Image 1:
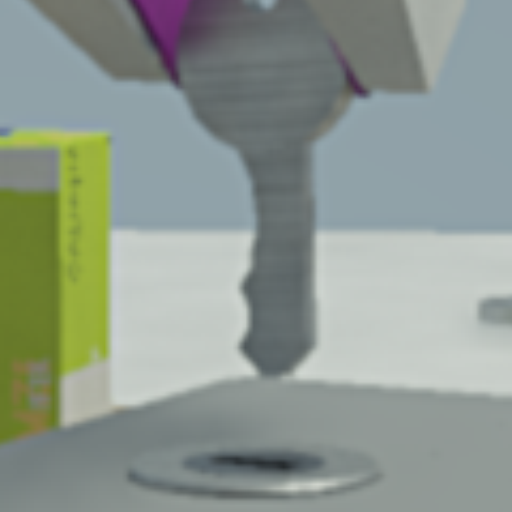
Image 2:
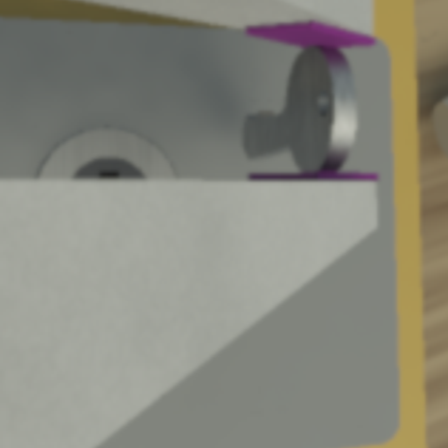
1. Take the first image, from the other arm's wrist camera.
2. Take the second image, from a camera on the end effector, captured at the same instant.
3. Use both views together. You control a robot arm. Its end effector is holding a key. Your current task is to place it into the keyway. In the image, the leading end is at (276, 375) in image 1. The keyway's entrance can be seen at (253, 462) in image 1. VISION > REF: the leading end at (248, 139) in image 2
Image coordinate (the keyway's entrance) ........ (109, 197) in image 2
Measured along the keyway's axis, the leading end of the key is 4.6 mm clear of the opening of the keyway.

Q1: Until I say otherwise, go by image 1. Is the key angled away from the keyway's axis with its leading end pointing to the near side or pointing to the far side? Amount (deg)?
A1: Near side, 5°
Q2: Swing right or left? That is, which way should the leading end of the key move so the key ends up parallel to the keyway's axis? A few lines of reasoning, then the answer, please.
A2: Leading end at (276, 375)
30 mm back along its center line: (270, 88)
If it were straight, that would be at (280, 89)
The difference has a component of 10.4 px left
At about 9.51 px/mm, that's 10.4 / 9.51 = 1.1 mm
Its rear end leans asin(1.1 / 30) = 2° that way, so its leading end points right
So: Left
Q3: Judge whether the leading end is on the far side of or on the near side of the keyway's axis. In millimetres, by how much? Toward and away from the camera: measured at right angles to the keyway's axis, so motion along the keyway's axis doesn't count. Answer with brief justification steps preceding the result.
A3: Leading end at (276, 375), keyway at (253, 462)
Gap along the axis ≈ 4.6 mm
Pushed straight in, it lands at (276, 418)
Its miss has a component of 44.7 px to the far side
Scale that way ≈ 1.69 px/mm
Offset = 44.7 / 1.69 = 26.4 mm
So: Far side, 26.4 mm
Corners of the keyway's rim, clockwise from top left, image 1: (204, 461), (220, 456), (303, 463), (287, 469)
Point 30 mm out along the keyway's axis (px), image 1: (256, 157)
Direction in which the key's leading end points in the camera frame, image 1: [0.05, 0.97, 0.24]
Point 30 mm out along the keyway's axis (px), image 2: (140, 193)
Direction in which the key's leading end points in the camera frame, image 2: [-0.51, 0.11, 0.85]
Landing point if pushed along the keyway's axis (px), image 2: (242, 140)
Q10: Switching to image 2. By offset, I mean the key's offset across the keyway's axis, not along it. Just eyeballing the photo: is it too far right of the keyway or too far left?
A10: It's too far right.
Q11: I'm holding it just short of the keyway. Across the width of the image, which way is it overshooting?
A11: To the right.
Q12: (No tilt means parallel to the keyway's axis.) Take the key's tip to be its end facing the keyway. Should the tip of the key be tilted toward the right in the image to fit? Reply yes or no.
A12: yes
